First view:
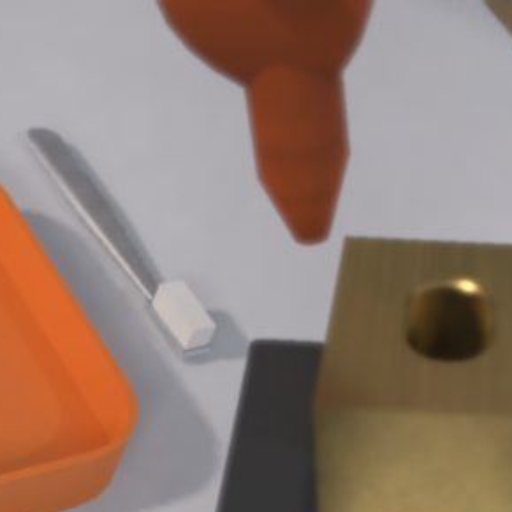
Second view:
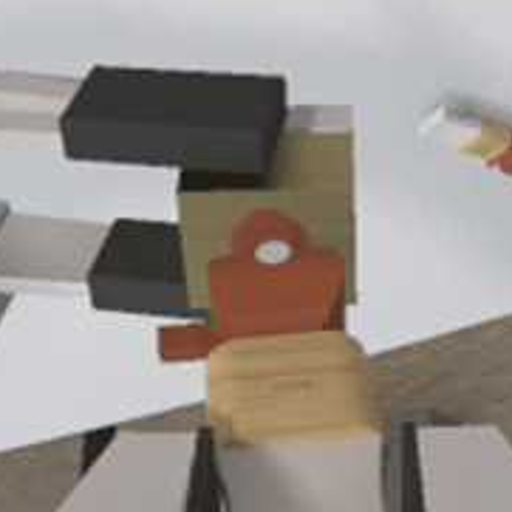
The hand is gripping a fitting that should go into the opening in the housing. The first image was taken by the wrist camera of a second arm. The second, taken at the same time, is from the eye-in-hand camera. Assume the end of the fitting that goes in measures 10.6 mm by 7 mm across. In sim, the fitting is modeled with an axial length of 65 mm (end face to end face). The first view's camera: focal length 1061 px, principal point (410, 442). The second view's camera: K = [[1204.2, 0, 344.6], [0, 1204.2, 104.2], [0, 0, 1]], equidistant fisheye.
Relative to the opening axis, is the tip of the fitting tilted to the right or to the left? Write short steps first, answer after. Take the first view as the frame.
Tip at (312, 233)
10 mm back along its center line: (299, 117)
If it were straight, that would be at (307, 123)
The difference has a component of 8.8 px to the left
At about 12.75 px/mm, that's 8.8 / 12.75 = 0.7 mm
Its rear end leans asin(0.7 / 10) = 4° that way, so its tip points to the right
Answer: Right

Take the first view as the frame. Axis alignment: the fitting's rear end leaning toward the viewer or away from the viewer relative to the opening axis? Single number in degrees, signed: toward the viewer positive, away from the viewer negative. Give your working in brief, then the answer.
Tip at (312, 233)
10 mm back along its center line: (299, 117)
If it were straight, that would be at (307, 123)
The difference has a component of 7.4 px away from the viewer
At about 6.14 px/mm, that's 7.4 / 6.14 = 1.2 mm
Its rear end leans asin(1.2 / 10) = 7° that way, so its tip points toward the viewer
Answer: -7

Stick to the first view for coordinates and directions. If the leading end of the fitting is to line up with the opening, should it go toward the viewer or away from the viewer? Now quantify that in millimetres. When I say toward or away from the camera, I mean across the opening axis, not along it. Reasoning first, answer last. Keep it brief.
The first view: tip at (312, 233), opening at (449, 319)
The second view: tip at (265, 217), opening at (269, 251)
Let g be the gap along the axis, d the offset away from the first view's camera, and s the offset to the right in the first view
s ≈ -11.9 mm
In the first view it looks 6.6 mm out along the axis: 0.8 g + 0.6 d + 0.05 s = 6.6
In the second view it looks -0.8 mm across the axis (right is positive): 0.98 d + 0.18 s = -0.8
Solving: g = 8.0 mm, d = 1.4 mm
Answer: Toward, 1.4 mm

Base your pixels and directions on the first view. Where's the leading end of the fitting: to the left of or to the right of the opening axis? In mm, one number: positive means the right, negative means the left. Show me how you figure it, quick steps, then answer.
Tip at (312, 233), opening at (449, 319)
Gap along the axis ≈ 8.0 mm
Pushed straight in, it lands at (316, 309)
Its miss has a component of 132.4 px to the left
Scale that way ≈ 11.16 px/mm
Offset = 132.4 / 11.16 = 11.9 mm
Answer: -11.9
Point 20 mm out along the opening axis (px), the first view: (460, 109)
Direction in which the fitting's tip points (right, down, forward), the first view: [0.05, 0.80, 0.60]
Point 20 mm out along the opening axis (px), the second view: (264, 345)
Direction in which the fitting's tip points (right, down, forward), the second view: [-0.13, -0.44, 0.89]
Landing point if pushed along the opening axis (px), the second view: (267, 183)

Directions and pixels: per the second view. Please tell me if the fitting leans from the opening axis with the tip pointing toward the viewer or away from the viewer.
Away

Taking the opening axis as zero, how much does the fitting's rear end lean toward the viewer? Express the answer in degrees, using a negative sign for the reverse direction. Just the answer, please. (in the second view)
5
